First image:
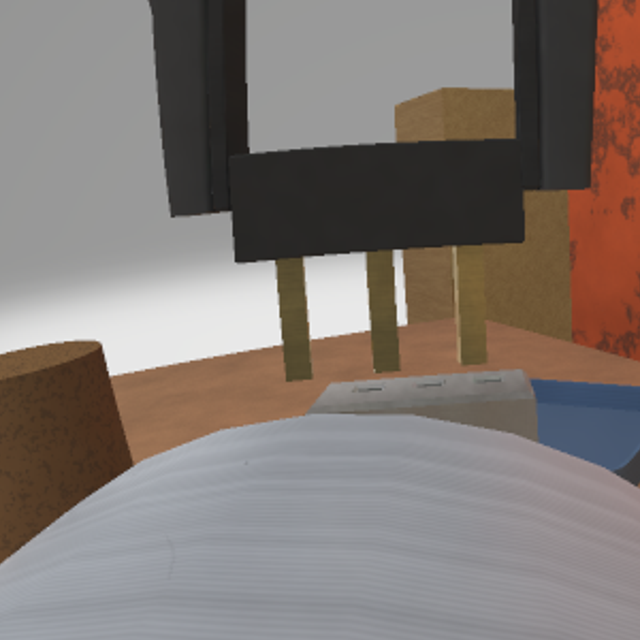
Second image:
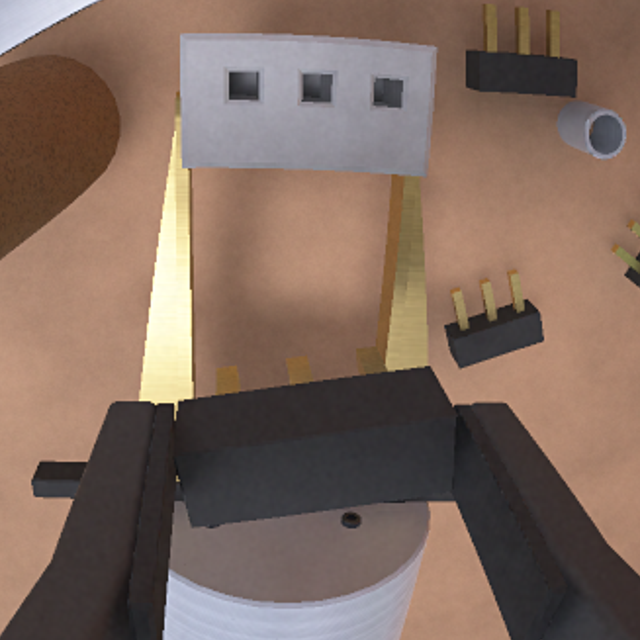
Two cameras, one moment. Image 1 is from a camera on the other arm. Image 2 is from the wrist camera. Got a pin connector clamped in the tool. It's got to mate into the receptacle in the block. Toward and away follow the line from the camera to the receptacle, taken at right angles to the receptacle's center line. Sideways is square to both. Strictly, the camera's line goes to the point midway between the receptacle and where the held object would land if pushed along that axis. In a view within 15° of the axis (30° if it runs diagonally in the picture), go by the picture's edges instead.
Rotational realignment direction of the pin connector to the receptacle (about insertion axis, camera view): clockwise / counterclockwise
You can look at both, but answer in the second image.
clockwise

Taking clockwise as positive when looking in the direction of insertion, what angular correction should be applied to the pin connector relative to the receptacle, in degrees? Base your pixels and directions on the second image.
9.4°

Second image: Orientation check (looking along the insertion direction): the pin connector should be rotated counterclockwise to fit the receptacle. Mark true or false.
False

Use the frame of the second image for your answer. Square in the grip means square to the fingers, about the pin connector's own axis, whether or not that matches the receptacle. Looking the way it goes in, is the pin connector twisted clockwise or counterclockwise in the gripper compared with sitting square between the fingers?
It's twisted counterclockwise in the gripper.

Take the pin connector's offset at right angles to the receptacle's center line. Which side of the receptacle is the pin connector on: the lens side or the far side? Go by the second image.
the far side

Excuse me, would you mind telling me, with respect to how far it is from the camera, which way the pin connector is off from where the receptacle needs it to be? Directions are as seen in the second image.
Too far from the camera

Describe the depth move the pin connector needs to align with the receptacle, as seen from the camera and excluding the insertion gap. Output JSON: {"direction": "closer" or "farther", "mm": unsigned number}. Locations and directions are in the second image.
{"direction": "closer", "mm": 41}

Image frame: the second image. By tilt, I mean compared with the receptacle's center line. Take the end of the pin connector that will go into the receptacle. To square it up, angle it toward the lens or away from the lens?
Away from the lens

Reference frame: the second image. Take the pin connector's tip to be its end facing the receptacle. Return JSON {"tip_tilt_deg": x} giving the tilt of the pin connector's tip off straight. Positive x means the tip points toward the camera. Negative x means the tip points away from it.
{"tip_tilt_deg": 1.5}

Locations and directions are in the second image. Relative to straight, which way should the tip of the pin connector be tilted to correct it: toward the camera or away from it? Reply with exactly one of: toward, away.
away

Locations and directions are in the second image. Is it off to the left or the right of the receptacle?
left
